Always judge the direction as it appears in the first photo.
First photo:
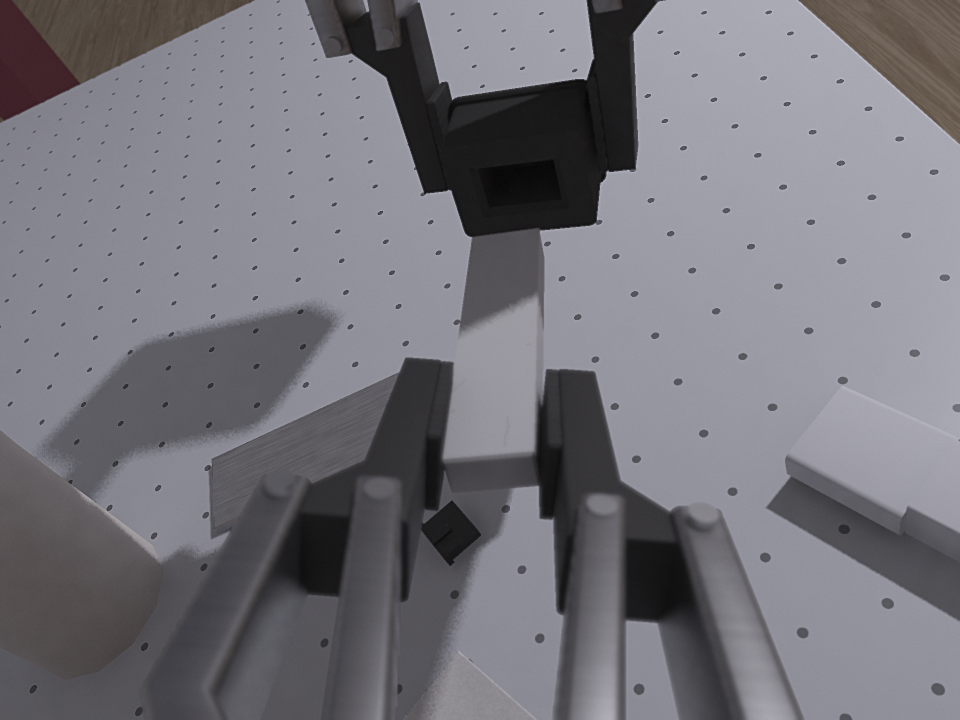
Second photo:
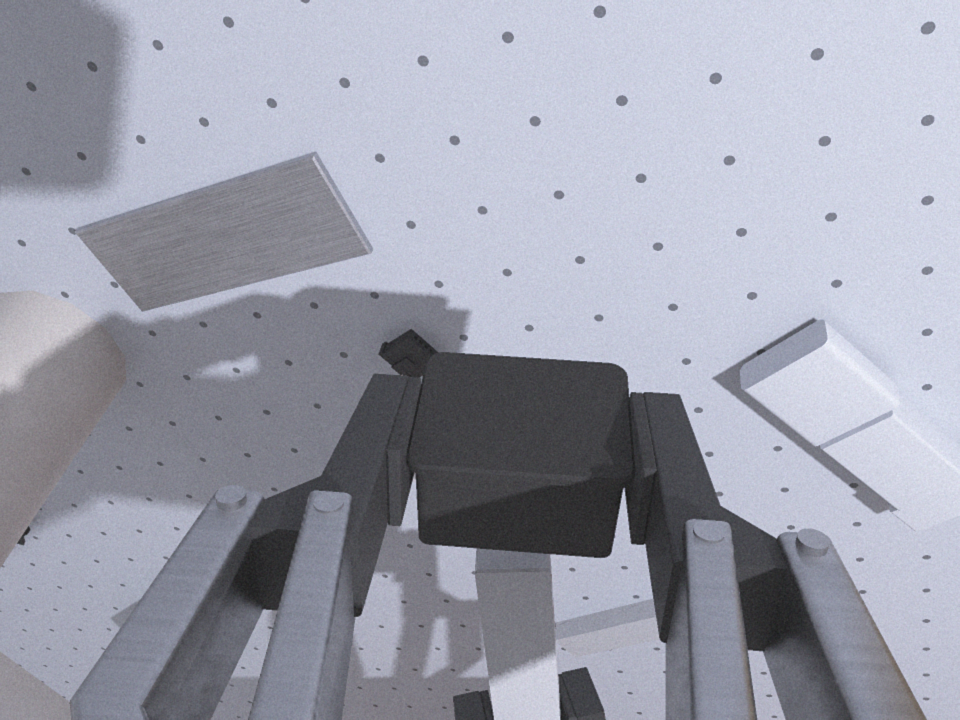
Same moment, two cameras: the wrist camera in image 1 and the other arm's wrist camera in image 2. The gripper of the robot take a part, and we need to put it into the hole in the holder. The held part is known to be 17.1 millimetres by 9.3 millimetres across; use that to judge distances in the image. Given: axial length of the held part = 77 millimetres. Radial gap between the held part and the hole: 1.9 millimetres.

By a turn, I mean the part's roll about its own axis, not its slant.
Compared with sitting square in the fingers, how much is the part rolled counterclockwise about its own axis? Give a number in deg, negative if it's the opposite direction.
13.5
